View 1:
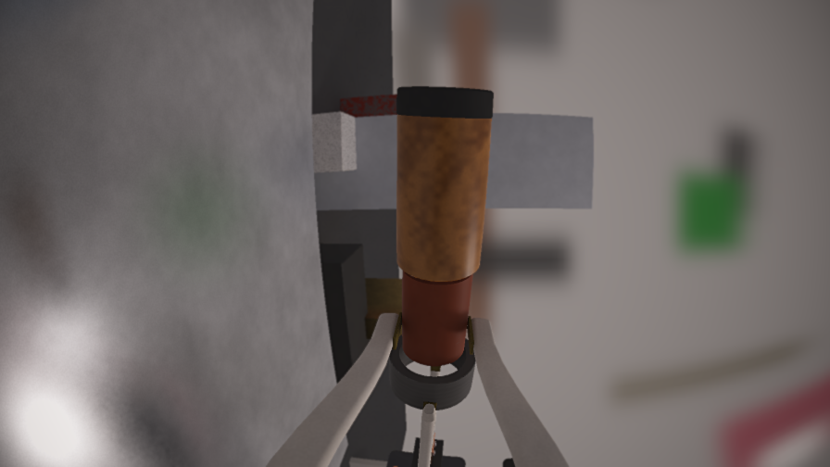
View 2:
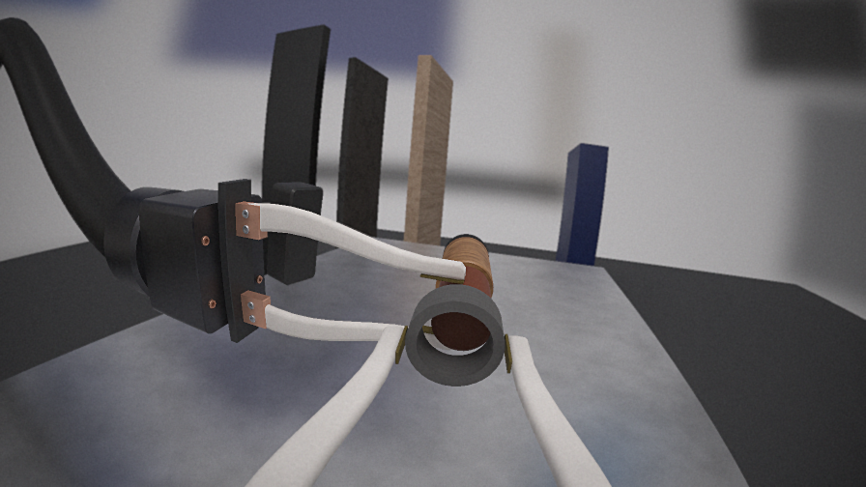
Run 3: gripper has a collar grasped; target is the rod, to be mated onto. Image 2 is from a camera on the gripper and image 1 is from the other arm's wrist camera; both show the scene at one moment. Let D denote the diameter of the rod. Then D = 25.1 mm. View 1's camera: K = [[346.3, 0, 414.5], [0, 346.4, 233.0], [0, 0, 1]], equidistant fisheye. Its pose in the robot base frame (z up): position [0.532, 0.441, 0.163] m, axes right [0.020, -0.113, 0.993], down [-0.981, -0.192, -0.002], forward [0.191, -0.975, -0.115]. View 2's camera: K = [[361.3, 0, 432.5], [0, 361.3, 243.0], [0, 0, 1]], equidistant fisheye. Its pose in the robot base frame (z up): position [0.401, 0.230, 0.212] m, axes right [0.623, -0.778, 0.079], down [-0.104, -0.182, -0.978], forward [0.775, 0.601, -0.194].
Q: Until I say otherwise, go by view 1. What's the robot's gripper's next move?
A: Move the collar 2.2 mm farther from the camera. Then push it straight on.
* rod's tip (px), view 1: (433, 348)
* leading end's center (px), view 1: (432, 352)
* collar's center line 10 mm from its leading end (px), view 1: (431, 370)
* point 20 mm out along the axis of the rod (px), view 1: (430, 381)
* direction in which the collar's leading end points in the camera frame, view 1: [0.02, -0.93, -0.37]
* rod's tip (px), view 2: (462, 326)
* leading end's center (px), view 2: (456, 326)
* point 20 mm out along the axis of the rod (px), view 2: (461, 353)
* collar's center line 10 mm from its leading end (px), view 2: (455, 338)
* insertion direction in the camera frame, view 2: [0.10, -0.25, 0.96]
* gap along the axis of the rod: 0.3 mm
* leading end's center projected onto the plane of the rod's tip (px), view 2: (456, 325)
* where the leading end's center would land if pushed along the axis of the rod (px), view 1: (432, 352)
